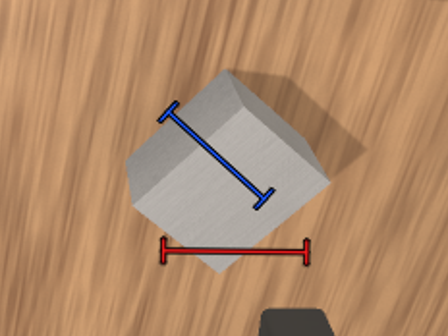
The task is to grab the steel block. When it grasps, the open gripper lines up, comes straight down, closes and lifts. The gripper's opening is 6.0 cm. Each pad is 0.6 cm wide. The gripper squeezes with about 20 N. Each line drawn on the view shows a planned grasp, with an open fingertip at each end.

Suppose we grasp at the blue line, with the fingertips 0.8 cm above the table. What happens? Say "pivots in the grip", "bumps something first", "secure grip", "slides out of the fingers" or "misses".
secure grip
